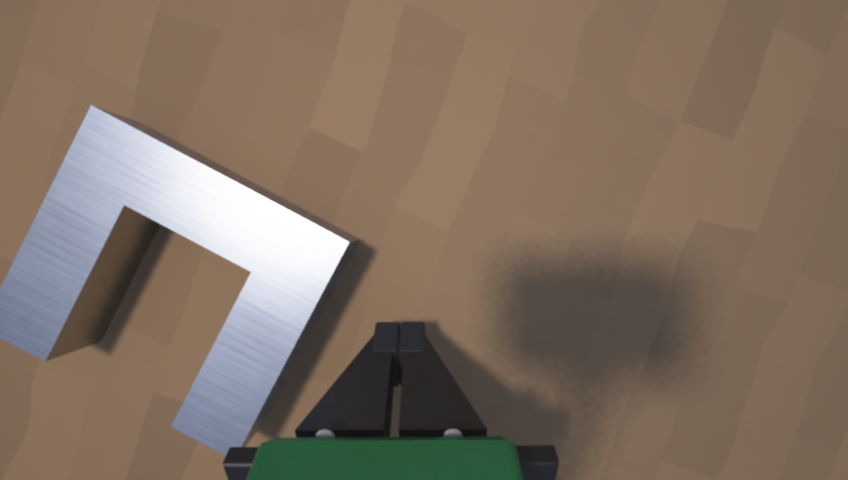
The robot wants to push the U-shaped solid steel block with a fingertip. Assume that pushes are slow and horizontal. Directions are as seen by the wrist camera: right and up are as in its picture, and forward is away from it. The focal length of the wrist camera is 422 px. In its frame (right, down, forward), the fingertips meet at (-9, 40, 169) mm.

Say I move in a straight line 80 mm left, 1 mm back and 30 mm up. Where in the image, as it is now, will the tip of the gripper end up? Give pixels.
(198, 263)

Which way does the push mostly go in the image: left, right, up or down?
left

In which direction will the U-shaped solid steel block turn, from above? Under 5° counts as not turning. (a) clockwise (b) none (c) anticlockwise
b
